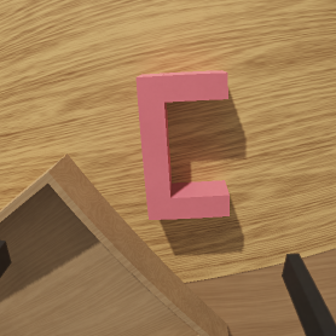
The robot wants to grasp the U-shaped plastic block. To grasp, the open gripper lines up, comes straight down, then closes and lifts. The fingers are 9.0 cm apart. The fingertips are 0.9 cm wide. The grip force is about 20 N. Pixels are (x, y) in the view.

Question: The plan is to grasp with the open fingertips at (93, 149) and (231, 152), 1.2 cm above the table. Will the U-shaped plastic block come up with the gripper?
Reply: Yes.
